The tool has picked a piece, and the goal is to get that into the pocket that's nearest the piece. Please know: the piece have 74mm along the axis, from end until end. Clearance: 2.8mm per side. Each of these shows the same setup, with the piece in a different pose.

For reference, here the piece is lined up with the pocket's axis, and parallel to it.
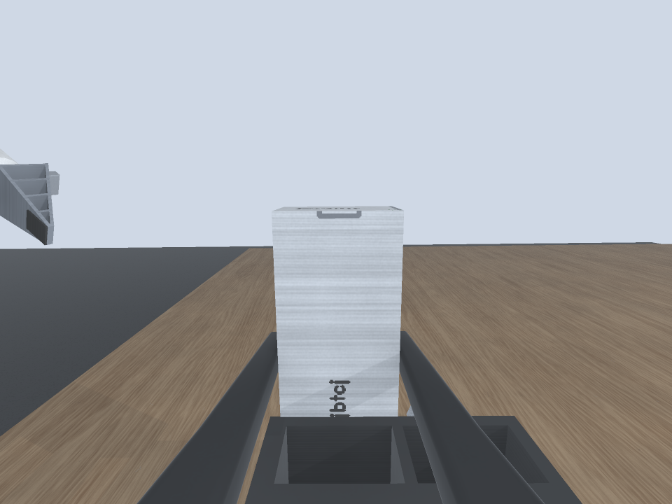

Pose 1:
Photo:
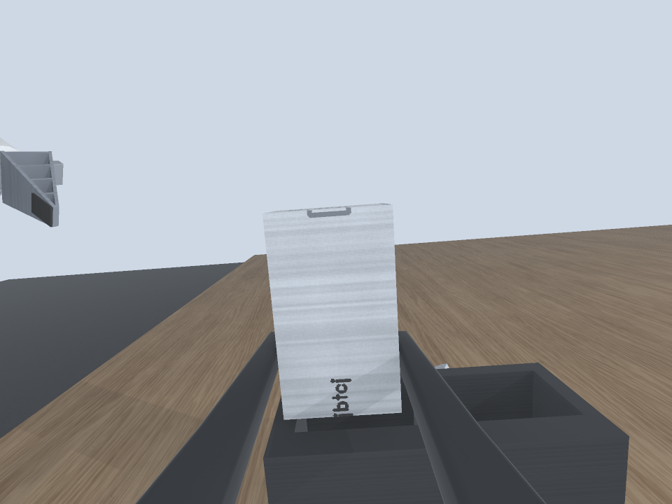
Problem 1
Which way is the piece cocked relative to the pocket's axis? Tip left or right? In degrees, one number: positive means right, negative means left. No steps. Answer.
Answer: -0.1
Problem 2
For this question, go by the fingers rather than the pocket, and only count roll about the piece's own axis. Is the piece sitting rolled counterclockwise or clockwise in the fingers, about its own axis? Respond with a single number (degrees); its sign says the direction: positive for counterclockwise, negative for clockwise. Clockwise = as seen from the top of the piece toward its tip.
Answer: -0.1
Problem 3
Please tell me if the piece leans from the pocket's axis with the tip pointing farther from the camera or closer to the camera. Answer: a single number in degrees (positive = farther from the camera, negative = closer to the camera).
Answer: 0.2
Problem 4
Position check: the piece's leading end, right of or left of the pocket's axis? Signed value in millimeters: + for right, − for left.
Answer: -6.8
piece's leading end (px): [342, 396]
